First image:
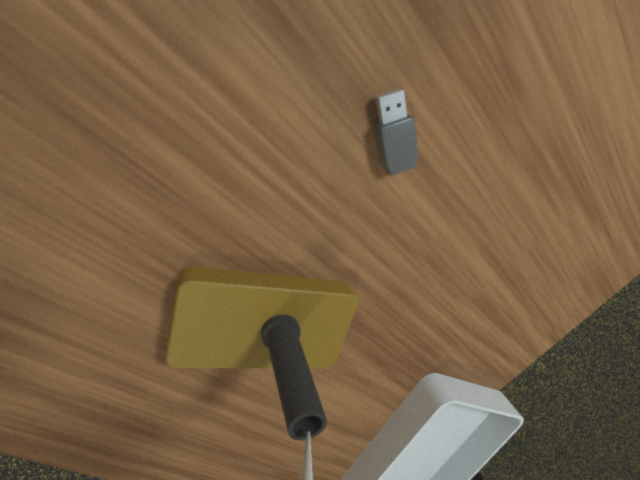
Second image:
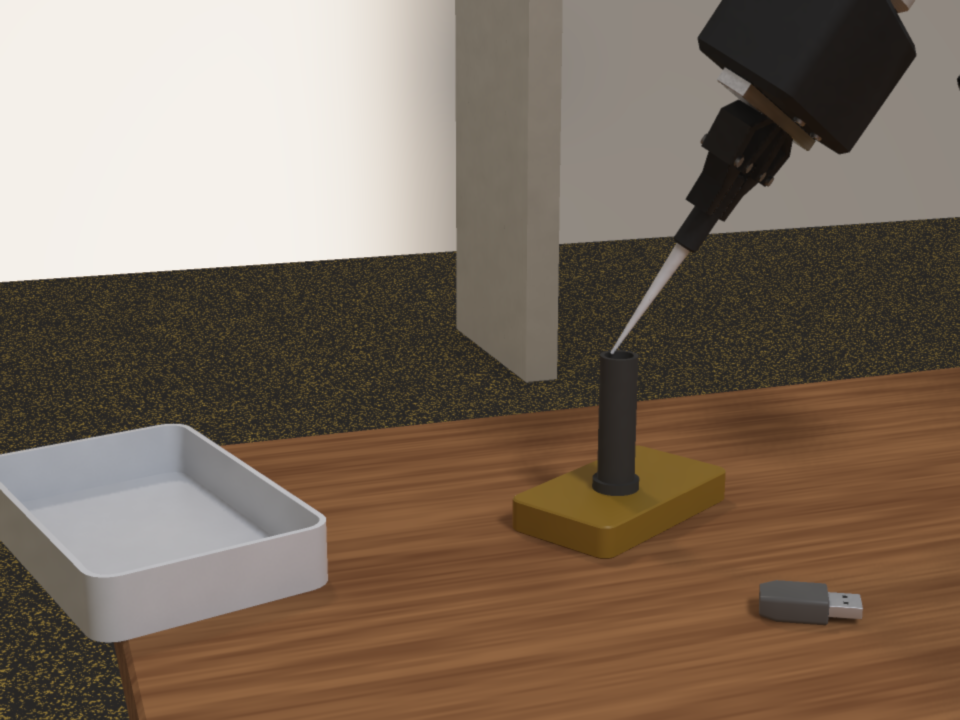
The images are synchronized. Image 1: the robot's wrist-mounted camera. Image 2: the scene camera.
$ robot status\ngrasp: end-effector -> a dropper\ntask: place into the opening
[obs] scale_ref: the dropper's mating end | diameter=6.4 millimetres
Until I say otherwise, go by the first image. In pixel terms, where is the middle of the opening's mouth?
[307, 426]

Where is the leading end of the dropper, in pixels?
[308, 433]

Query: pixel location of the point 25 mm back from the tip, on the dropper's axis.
[306, 469]

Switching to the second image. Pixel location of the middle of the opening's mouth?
[619, 355]

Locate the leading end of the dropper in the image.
[611, 353]

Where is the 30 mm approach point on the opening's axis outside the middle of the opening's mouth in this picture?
[621, 284]

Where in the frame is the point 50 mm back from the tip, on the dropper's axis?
[679, 252]

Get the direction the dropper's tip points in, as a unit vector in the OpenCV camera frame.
[-0.53, 0.82, 0.21]

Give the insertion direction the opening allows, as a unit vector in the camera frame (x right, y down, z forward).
[0.00, 0.96, 0.27]

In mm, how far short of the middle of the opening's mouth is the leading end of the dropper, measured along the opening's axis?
0.5 mm

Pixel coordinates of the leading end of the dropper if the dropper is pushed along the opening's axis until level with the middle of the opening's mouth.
[611, 354]

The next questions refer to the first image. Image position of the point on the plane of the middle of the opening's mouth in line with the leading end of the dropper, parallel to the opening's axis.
[308, 431]

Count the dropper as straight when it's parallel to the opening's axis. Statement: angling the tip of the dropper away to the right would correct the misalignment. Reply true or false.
false

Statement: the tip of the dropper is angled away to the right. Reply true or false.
true

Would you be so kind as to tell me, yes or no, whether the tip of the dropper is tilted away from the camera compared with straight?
Yes

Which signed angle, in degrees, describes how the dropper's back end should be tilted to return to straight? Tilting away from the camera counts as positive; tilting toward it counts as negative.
+31.2°

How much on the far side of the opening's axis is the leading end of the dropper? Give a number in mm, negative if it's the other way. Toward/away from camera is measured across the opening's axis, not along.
3.2

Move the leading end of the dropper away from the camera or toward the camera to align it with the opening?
toward

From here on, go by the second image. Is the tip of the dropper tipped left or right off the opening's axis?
left

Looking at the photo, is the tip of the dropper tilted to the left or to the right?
To the left.

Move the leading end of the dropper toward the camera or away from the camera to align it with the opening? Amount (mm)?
toward, 0.9 mm

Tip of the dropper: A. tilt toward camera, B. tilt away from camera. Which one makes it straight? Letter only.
B

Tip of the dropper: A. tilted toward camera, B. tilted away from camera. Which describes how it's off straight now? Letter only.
A
